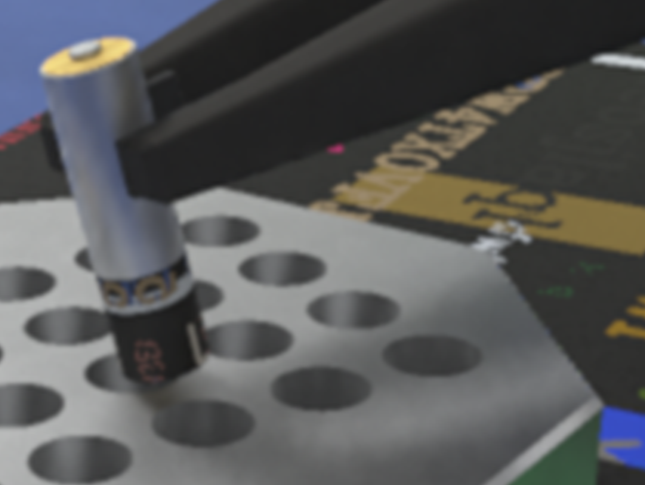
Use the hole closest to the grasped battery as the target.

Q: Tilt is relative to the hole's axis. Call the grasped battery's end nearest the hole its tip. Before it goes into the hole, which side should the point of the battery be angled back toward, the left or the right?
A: It should be angled back toward the left.
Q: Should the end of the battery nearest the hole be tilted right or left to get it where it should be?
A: left
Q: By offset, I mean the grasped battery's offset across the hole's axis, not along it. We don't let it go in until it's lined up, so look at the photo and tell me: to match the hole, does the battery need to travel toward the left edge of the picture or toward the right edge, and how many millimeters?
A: Toward the left edge, 5 mm
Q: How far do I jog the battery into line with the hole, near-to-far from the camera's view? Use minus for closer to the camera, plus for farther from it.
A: +4 mm
